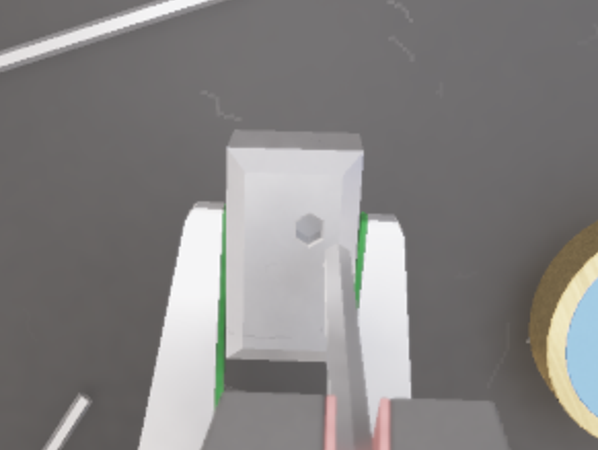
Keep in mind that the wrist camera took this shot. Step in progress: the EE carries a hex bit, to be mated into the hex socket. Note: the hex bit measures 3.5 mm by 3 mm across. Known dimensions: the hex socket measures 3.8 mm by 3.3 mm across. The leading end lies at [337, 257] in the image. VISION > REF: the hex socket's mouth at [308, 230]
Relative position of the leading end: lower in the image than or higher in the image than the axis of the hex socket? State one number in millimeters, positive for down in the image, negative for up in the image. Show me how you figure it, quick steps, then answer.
Leading end at [337, 257], hex socket at [308, 230]
Gap along the axis ≈ 7.3 mm
Pushed straight in, it lands at [335, 241]
Its miss has a component of 10.8 px down in the image
Scale that way ≈ 8.05 px/mm
Offset = 10.8 / 8.05 = 1.3 mm
=> +1.3
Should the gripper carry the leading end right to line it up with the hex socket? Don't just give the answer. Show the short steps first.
Leading end at [337, 257], hex socket at [308, 230]
Gap along the axis ≈ 7.3 mm
Pushed straight in, it lands at [335, 241]
Its miss has a component of 27.3 px right
Scale that way ≈ 7.98 px/mm
Offset = 27.3 / 7.98 = 3.4 mm
=> No
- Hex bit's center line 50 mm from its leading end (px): [349, 434]
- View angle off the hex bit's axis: 15°
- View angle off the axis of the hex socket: 14°
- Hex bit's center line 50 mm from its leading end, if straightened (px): [349, 434]
